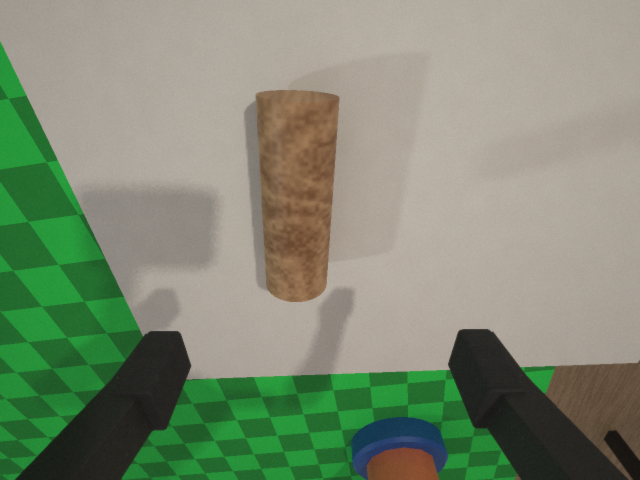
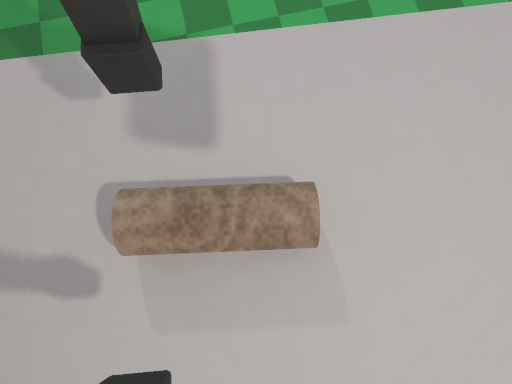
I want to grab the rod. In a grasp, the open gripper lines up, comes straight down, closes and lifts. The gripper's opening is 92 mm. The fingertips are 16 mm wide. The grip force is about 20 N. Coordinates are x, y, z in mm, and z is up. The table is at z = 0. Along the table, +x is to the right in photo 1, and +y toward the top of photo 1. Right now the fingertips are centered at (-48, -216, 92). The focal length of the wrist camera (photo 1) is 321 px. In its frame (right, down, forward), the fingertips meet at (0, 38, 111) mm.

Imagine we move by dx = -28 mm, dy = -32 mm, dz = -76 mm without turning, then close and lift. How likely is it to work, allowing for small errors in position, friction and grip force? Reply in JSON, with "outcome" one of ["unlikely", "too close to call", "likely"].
{"outcome": "likely"}
